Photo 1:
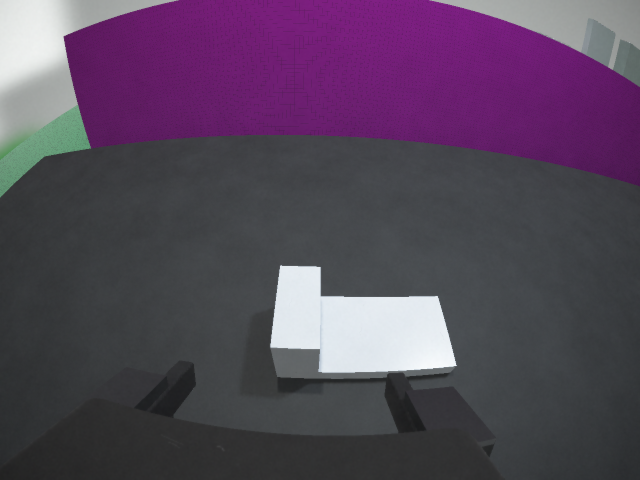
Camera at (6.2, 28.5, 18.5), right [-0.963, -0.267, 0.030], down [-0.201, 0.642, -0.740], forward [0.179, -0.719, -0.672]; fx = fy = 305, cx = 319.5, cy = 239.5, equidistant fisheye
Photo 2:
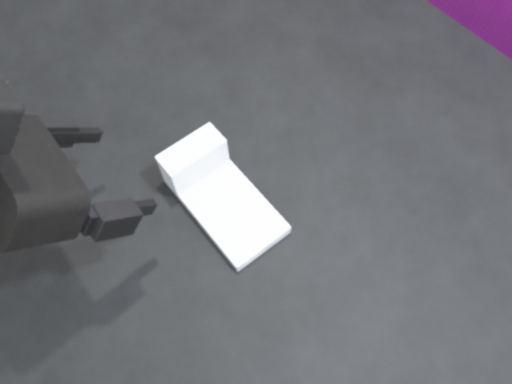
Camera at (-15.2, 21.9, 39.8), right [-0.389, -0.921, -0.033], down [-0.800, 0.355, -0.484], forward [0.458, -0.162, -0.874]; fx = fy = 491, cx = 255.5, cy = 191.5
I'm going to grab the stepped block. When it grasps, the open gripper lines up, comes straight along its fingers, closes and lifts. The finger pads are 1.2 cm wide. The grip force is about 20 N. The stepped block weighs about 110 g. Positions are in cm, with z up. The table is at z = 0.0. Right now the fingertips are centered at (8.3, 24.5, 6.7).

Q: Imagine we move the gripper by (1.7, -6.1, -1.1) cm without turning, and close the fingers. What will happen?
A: The fingers miss it, and close on air.

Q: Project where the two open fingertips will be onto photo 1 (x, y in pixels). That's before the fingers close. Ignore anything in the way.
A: (228, 277) and (367, 282)

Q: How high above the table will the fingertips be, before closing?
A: 5.6 cm

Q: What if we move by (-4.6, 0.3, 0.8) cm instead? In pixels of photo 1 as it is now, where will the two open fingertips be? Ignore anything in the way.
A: (296, 414) and (495, 400)

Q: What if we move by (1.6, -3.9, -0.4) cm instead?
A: (207, 300) and (363, 308)

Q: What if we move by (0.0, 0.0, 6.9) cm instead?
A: (121, 259) and (444, 272)

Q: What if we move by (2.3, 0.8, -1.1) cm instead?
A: (154, 378) and (323, 397)

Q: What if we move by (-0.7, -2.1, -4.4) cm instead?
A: (246, 377) and (386, 381)

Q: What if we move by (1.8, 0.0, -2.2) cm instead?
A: (179, 378) and (338, 392)

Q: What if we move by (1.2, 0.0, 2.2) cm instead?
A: (152, 338) and (363, 355)

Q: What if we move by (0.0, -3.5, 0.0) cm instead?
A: (229, 311) and (396, 317)
